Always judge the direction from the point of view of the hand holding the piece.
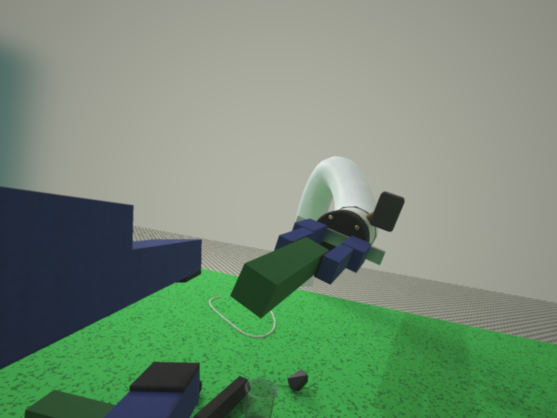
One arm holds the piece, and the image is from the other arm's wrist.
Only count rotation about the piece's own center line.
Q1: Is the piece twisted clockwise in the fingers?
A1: no
